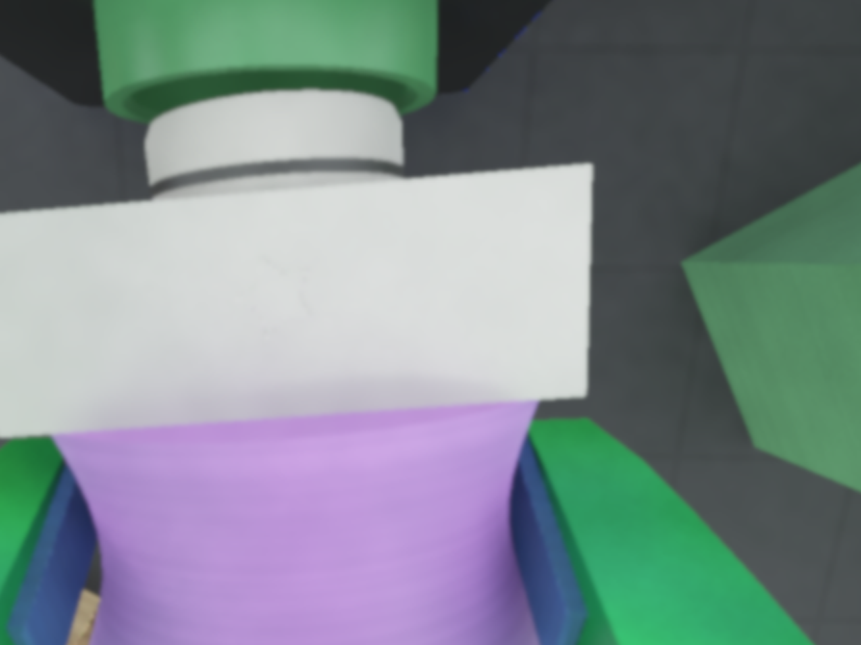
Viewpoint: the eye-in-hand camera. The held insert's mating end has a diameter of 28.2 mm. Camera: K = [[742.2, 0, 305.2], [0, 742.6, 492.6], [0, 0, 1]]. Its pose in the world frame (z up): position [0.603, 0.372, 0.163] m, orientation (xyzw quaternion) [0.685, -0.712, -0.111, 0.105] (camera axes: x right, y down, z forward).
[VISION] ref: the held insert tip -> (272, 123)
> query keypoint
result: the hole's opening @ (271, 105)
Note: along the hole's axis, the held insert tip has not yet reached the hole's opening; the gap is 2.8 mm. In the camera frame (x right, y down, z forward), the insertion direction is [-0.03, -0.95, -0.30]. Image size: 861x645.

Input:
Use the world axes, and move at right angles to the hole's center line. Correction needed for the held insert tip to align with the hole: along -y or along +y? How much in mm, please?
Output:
0.3 mm +y
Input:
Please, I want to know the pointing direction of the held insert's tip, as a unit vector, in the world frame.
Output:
[1.00, 0.04, -0.04]
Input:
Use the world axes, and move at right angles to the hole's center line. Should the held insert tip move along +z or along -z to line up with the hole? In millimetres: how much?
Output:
5.7 mm -z
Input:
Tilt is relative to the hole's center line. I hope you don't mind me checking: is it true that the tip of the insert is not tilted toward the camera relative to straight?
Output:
Yes
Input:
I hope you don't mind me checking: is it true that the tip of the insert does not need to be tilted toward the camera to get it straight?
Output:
No
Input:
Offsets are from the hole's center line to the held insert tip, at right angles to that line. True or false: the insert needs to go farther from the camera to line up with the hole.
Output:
True
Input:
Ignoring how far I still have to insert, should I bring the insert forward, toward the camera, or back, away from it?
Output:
I should bring it back.
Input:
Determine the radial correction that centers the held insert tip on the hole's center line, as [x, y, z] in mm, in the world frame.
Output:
[0.0, 0.3, -5.7]
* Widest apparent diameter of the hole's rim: 278 px
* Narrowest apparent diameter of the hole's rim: 56 px
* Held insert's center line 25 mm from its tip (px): (290, 352)
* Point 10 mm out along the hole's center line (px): (275, 197)
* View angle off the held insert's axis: 79°
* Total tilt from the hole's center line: 3°
